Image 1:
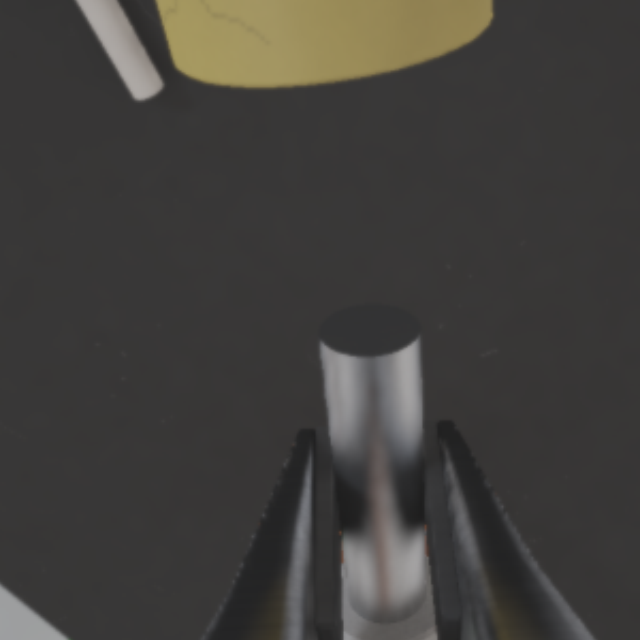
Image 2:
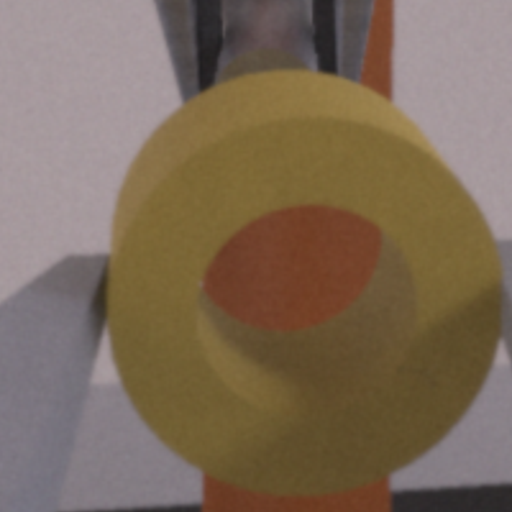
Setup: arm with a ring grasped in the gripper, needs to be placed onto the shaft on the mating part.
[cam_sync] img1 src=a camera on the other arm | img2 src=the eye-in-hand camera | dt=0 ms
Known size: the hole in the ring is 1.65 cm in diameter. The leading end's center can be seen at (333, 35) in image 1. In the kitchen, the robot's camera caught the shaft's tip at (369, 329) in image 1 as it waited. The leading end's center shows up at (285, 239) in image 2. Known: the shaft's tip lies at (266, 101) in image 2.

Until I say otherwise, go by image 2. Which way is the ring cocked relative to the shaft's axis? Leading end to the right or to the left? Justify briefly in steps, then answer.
Leading end at (285, 239)
10 mm back along its center line: (298, 281)
If it were straight, that would be at (286, 282)
The difference has a component of 12.1 px to the right
At about 12.82 px/mm, that's 12.1 / 12.82 = 0.9 mm
Its rear end leans asin(0.9 / 10) = 5° that way, so its leading end points to the left
Answer: left
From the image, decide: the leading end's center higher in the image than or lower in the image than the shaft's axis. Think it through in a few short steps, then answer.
Leading end at (285, 239), shaft at (266, 101)
Gap along the axis ≈ 28.5 mm
Pushed straight on, it lands at (283, 148)
Its miss has a component of 46.8 px toward the bottom of the picture
Scale that way ≈ 9.31 px/mm
Offset = 46.8 / 9.31 = 5.0 mm
Answer: lower
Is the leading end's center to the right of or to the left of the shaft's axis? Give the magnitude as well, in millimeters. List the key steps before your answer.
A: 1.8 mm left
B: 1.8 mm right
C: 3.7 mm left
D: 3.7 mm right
Leading end at (285, 239), shaft at (266, 101)
Gap along the axis ≈ 28.5 mm
Pushed straight on, it lands at (283, 148)
Its miss has a component of 17.2 px to the right
Scale that way ≈ 9.62 px/mm
Offset = 17.2 / 9.62 = 1.8 mm
Answer: B
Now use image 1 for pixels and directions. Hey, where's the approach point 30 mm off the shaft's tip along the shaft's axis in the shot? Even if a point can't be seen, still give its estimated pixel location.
(350, 30)
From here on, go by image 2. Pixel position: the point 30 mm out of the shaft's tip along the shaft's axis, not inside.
(264, 187)
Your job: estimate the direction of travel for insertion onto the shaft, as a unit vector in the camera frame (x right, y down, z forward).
[0.02, -0.20, 0.98]
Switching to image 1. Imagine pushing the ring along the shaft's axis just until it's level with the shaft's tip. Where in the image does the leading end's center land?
(354, 307)
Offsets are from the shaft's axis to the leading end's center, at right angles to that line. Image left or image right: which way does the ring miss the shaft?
Image left
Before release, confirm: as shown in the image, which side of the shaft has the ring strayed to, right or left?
Left
